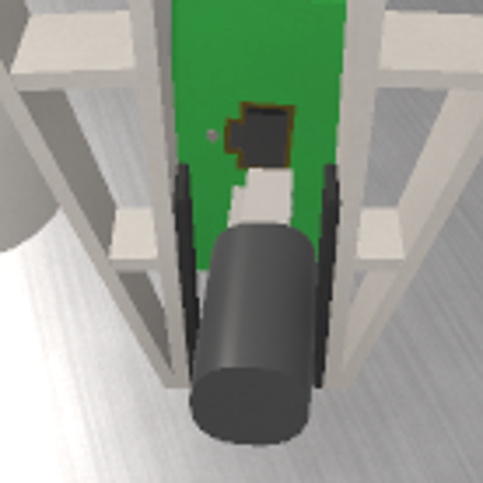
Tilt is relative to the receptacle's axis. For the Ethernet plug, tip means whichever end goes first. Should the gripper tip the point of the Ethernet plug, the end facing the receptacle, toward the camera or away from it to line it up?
Toward the camera
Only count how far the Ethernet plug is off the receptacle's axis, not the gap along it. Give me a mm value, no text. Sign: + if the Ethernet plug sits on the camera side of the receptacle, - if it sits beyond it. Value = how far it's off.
-3.5
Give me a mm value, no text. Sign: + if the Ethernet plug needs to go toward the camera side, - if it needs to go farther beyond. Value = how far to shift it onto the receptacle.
3.5
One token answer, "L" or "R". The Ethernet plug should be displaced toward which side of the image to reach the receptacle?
L
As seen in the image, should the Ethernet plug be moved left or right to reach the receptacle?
Left
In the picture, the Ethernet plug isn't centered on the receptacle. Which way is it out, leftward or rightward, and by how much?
Rightward, 1.3 mm
